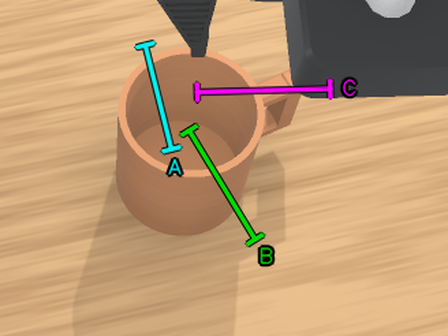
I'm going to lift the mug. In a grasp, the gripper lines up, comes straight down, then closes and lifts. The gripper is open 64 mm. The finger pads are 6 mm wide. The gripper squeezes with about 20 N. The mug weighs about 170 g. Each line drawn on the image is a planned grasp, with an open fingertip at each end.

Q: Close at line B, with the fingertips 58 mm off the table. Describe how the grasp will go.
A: It's held firmly, and lifts cleanly.
